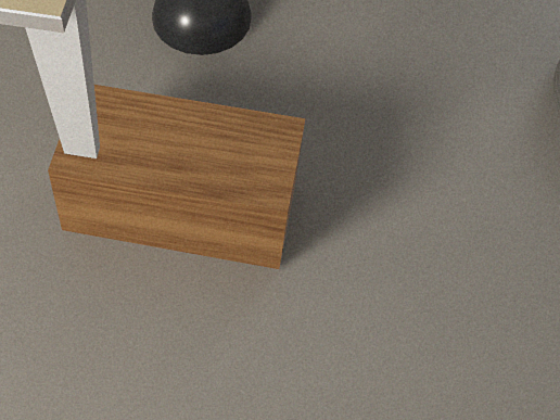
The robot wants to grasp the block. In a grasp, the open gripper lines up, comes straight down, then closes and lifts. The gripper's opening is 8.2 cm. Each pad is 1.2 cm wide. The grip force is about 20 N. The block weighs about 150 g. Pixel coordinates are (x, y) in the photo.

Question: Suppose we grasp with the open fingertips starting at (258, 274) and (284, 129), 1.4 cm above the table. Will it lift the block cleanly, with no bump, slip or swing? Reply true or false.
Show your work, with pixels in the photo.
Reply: Way in: clear.
The fingers overlap it by 3.5 cm from their tips.
Width at the pads: 5.0 cm
Once gripped, the pads press on it head-on.
Weight: about 150 g
Center of mass: (180, 176), 4.3 cm horizontally from the middle of where it's gripped
The pads can hold that.
Answer: true
